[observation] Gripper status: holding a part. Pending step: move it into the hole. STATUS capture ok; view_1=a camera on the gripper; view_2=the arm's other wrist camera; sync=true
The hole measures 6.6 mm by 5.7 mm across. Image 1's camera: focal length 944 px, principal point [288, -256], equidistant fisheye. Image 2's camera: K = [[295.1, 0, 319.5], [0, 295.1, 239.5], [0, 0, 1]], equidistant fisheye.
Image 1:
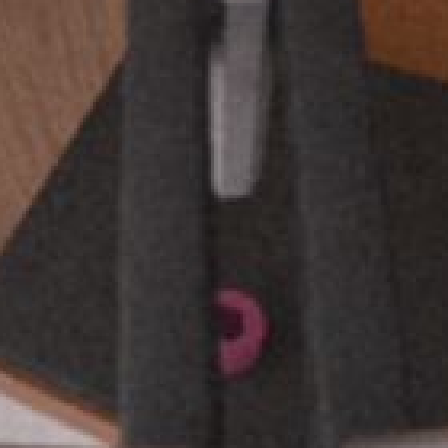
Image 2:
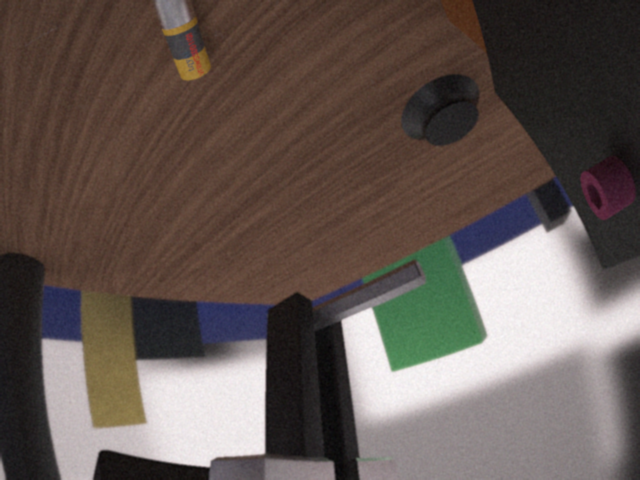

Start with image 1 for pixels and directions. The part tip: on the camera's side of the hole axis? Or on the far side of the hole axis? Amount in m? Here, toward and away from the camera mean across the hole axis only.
0.0030 m to the far side

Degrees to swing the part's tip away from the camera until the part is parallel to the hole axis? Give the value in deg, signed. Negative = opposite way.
-3
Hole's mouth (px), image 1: [226, 323]
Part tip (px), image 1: [232, 176]
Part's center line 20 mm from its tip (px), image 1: [238, 89]
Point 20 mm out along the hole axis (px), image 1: [226, 276]
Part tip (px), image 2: [421, 270]
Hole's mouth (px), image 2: [594, 195]
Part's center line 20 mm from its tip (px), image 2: [348, 304]
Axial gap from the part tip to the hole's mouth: 0.0439 m
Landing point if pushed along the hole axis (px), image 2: [586, 184]
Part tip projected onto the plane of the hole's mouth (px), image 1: [231, 305]

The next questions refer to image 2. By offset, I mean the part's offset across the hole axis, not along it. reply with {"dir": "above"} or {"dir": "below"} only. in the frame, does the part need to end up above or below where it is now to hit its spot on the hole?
{"dir": "below"}

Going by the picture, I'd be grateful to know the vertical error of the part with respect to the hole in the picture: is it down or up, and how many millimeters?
Up, 2.9 mm
